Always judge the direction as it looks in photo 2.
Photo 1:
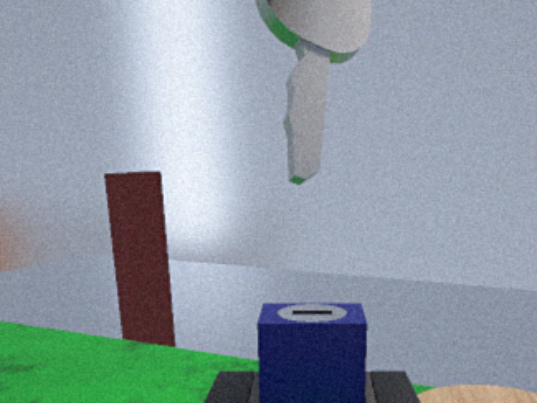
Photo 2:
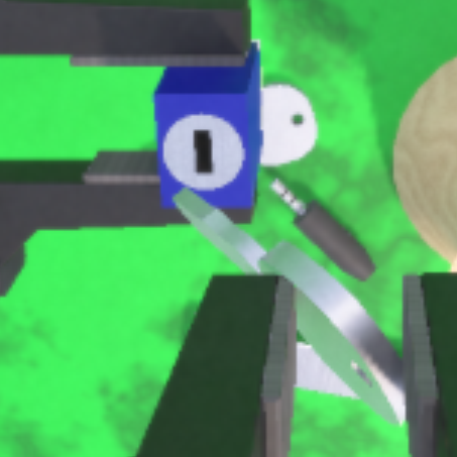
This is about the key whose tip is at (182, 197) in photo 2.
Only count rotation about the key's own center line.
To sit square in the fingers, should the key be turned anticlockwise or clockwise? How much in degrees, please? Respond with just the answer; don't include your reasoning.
25° clockwise
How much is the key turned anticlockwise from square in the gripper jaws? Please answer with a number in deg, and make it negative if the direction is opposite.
25
